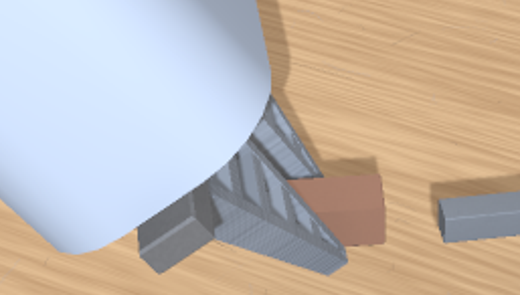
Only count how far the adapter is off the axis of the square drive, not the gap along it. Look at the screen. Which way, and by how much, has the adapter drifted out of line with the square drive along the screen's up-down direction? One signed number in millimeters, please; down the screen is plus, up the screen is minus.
-3.5 mm
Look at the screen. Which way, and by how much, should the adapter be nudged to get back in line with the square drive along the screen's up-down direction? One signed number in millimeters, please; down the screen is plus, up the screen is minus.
+3.5 mm
